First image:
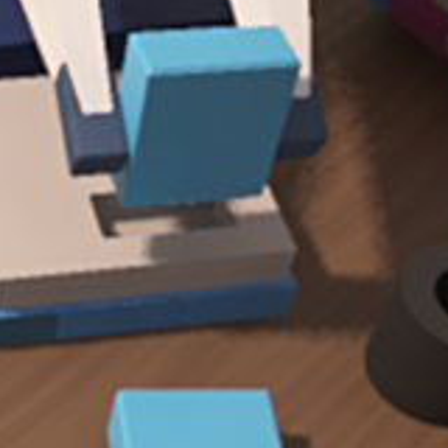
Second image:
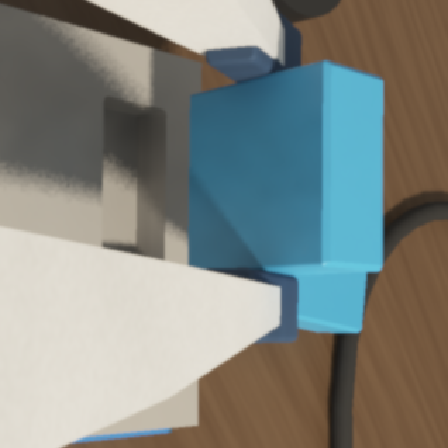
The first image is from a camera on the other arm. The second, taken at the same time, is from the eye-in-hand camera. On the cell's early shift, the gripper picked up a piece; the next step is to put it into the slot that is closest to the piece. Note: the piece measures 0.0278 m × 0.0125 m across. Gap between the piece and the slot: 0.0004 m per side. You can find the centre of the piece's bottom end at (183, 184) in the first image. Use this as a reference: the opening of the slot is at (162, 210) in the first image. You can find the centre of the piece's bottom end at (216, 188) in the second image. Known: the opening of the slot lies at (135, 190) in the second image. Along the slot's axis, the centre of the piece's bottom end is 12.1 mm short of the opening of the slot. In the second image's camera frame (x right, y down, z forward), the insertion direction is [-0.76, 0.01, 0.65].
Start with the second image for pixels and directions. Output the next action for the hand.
Swing the piece's back end 4° farther from the camera, pivoting on its leading end. Shift the piece 1.3 mm up in the image and 6.1 mm closer to the camera. Then guide it straight in.
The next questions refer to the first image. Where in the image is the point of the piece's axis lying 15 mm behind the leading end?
(199, 116)
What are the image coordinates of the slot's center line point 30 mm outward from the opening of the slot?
(194, 85)
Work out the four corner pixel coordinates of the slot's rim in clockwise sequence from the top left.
(87, 194), (219, 182), (239, 226), (103, 239)
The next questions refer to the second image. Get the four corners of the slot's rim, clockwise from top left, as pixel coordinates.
(103, 95), (166, 109), (164, 280), (101, 277)
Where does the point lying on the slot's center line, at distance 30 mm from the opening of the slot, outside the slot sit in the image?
(275, 173)
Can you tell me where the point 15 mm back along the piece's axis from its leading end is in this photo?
(284, 178)
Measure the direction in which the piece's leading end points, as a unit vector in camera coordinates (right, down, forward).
[-0.72, 0.02, 0.70]
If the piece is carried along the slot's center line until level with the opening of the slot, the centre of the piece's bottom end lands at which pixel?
(163, 195)
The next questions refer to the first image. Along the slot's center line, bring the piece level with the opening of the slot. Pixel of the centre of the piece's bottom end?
(170, 231)
